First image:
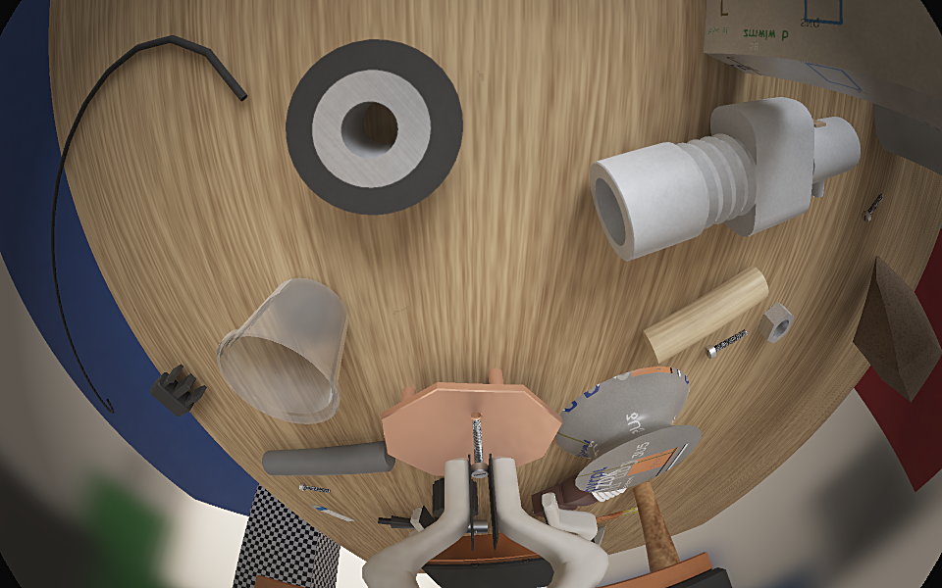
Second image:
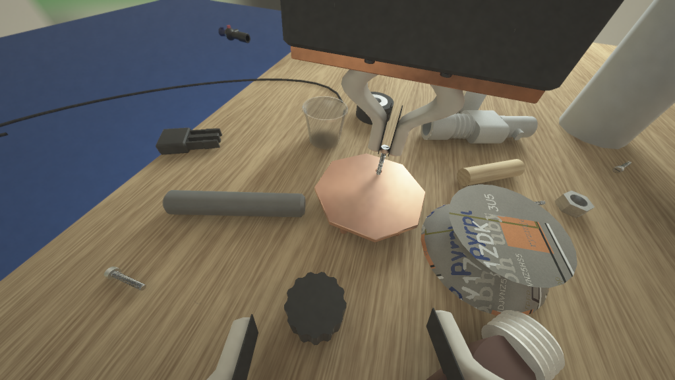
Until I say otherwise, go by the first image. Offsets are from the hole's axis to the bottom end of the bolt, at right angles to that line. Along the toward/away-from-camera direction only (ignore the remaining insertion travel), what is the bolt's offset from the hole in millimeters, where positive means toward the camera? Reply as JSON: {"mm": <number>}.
{"mm": -3}
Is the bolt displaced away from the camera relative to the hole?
Yes
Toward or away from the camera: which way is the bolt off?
Away from the camera
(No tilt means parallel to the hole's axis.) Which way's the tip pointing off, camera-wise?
Away from the camera.
